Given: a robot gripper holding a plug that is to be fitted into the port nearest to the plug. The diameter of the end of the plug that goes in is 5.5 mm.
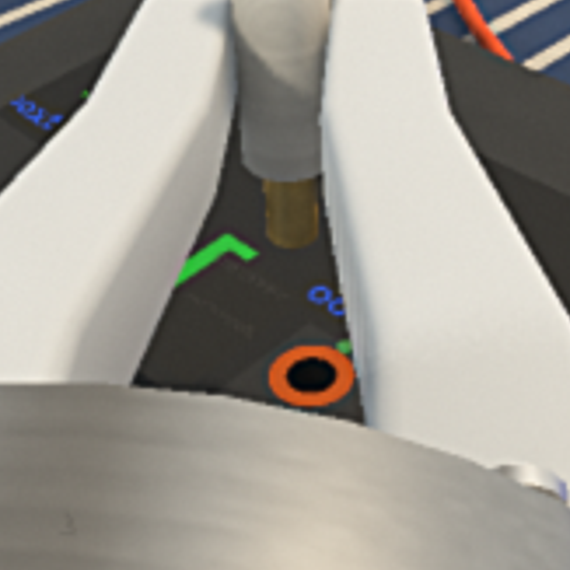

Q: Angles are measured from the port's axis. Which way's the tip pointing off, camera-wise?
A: Toward the camera.

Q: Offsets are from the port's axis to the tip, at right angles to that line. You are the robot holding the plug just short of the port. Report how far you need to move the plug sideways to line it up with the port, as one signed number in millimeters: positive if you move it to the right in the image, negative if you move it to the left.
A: +0.7 mm

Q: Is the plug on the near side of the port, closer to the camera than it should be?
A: No

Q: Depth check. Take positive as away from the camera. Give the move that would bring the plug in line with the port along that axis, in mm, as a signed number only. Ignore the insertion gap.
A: -2.7
